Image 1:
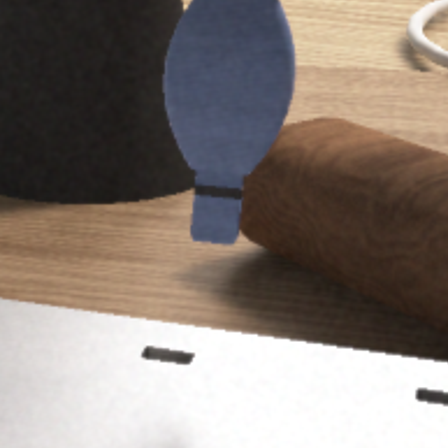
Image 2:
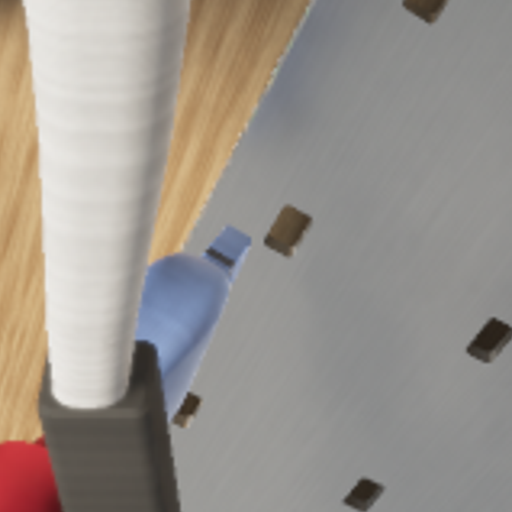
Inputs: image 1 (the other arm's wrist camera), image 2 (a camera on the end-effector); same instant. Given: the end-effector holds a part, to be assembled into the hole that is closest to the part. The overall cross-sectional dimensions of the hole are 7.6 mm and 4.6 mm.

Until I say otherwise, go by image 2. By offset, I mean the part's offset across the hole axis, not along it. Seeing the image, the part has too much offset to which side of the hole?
The left
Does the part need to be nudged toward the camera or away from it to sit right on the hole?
Away from it
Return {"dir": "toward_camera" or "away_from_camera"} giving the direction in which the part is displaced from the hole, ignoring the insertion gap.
{"dir": "toward_camera"}
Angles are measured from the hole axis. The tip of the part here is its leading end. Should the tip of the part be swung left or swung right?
It should be swung left.
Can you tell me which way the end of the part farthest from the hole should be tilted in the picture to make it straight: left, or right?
Right
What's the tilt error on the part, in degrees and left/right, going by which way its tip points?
12° right
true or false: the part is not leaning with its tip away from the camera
false
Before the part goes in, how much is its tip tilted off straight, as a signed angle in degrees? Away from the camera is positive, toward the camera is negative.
+3°
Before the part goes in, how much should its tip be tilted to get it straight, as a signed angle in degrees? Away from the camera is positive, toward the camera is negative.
-3°
